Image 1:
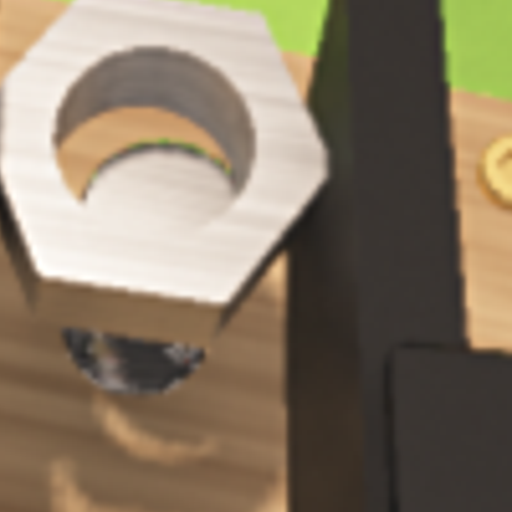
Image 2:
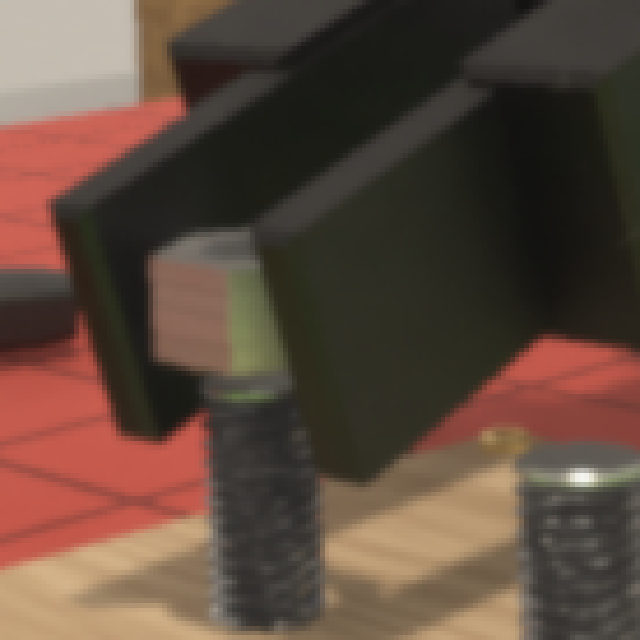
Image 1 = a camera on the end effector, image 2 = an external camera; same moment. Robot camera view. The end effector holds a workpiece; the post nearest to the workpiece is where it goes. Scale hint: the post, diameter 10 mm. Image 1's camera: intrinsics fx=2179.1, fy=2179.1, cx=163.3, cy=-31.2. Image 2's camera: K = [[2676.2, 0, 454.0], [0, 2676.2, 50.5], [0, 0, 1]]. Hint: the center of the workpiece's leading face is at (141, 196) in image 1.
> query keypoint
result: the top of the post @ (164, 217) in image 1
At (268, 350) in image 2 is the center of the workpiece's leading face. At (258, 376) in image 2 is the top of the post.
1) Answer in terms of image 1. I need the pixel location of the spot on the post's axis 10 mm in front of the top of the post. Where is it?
(181, 153)

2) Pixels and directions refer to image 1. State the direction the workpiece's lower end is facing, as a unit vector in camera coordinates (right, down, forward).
[-0.09, 0.43, 0.90]

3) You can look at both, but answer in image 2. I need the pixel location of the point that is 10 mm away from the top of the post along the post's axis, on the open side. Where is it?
(252, 256)

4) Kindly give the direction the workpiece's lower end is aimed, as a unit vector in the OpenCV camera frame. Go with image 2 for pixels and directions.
[0.03, 0.99, 0.12]

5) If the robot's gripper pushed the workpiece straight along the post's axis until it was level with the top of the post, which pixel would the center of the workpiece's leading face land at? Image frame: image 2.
(269, 379)

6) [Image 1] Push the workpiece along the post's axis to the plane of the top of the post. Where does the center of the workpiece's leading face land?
(137, 211)

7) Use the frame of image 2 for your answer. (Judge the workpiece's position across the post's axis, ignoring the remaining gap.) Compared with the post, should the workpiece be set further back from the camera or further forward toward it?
Further back

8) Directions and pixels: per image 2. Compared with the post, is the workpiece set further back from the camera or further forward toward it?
Further forward
